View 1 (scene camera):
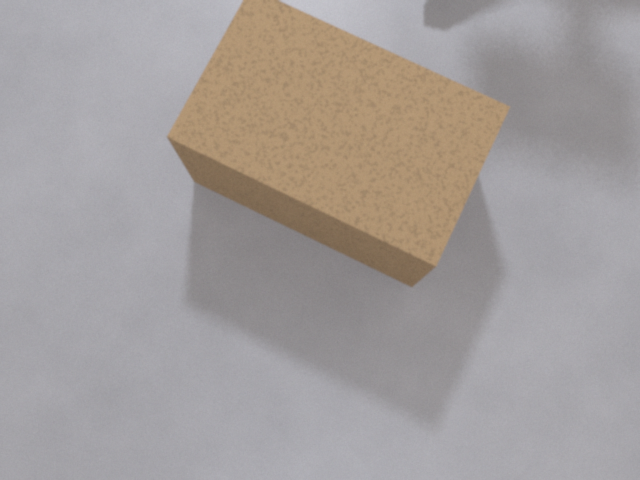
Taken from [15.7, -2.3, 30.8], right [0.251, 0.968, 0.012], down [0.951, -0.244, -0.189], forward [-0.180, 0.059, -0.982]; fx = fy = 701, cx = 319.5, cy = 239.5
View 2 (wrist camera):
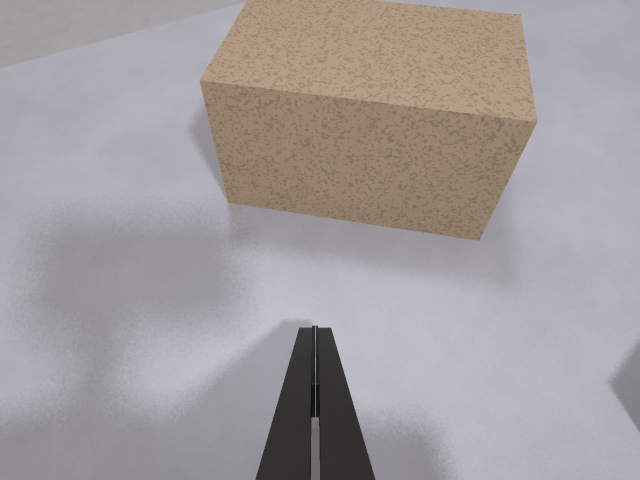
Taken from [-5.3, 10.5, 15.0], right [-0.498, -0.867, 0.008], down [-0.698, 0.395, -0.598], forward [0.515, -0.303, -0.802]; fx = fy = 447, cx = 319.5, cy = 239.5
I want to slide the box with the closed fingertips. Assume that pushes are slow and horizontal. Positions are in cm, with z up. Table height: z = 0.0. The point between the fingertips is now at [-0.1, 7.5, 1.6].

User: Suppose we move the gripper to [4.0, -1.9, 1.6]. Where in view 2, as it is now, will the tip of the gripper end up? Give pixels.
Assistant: [459, 161]

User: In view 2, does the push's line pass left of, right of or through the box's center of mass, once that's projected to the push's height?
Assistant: Right of it

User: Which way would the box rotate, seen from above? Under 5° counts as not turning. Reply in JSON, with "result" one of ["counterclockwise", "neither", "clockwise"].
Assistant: {"result": "counterclockwise"}
